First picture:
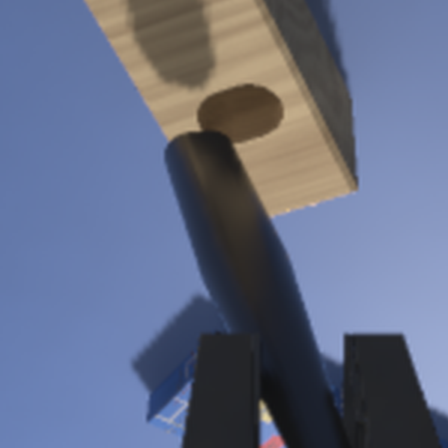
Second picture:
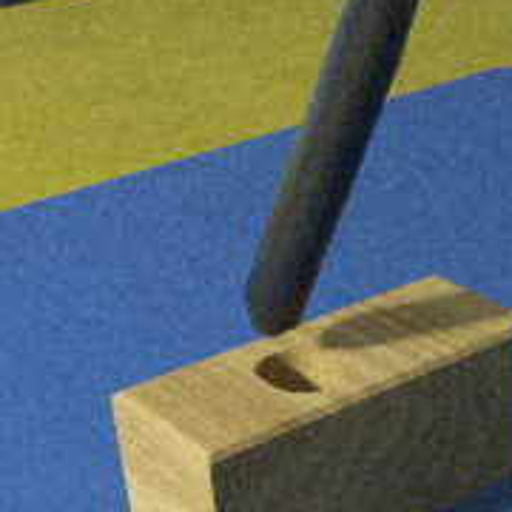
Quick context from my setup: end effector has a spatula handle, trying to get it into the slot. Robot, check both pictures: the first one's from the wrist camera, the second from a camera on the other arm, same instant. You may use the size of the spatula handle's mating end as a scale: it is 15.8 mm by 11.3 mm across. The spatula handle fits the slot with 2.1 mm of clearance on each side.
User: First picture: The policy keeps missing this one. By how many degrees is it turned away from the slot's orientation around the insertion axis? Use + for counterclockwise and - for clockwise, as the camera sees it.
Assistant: -24°

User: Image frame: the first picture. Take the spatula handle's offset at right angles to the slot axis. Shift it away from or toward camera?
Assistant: Toward

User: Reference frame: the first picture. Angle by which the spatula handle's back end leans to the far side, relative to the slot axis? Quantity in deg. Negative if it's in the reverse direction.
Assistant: -21

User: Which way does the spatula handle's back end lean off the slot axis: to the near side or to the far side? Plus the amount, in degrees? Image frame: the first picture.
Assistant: Near side, 21°

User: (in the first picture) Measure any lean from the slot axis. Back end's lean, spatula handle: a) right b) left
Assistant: a

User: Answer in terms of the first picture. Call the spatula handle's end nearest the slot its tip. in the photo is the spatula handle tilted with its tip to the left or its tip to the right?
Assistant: left
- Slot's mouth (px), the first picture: (240, 114)
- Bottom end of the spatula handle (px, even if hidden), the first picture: (197, 149)
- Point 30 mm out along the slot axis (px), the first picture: (235, 206)
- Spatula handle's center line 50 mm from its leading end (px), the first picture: (235, 242)
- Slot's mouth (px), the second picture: (298, 371)
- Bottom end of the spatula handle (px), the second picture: (265, 323)
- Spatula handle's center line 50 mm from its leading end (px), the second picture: (346, 103)
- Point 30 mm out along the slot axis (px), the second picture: (287, 231)
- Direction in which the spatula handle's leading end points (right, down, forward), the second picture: [-0.38, 0.72, 0.58]
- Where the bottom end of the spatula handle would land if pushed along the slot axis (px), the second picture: (268, 354)
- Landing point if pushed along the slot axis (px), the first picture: (199, 128)

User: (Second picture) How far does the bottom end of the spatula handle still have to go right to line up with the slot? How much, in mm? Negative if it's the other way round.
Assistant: 5.8
